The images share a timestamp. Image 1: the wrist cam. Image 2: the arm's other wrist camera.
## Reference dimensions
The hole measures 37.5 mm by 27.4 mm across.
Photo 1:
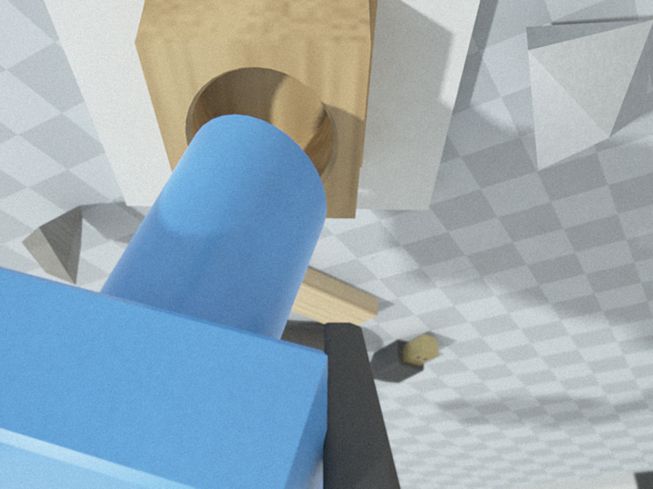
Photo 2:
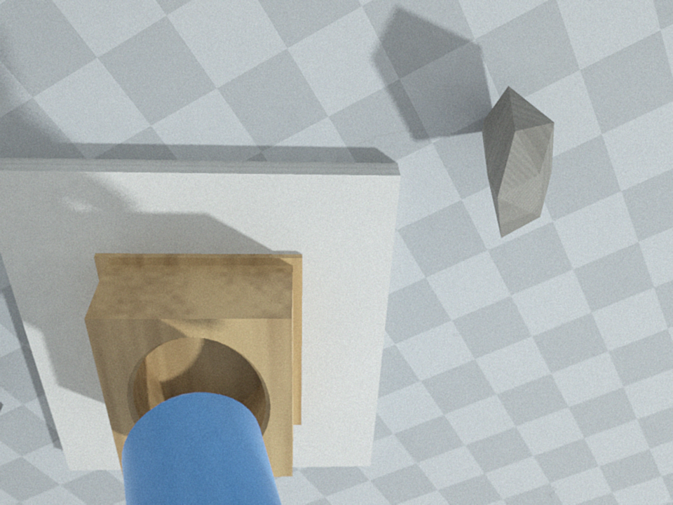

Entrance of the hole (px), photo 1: (262,145)
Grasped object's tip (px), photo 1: (259,188)
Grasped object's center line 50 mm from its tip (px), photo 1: (137,438)
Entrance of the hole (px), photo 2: (199,406)
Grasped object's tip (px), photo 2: (193,448)
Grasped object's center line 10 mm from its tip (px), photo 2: (202,493)
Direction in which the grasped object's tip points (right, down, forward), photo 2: [-0.32, -0.63, 0.71]
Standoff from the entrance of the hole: 10.6 mm
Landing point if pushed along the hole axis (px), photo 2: (199,406)
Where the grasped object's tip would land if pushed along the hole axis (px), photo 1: (262,144)
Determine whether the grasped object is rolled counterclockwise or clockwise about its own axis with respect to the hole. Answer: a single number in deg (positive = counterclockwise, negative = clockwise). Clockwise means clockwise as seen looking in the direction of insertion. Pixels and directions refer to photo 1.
1.3
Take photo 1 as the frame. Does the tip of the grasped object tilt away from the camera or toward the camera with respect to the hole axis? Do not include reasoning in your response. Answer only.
Away
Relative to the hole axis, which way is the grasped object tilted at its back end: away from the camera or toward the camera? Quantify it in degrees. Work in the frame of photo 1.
Toward, 2.7 degrees
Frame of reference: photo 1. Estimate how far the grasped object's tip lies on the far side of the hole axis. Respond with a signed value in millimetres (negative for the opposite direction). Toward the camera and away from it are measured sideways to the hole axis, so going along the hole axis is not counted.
-0.1
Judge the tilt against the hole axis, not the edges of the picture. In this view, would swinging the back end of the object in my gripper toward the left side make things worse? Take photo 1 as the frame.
Yes
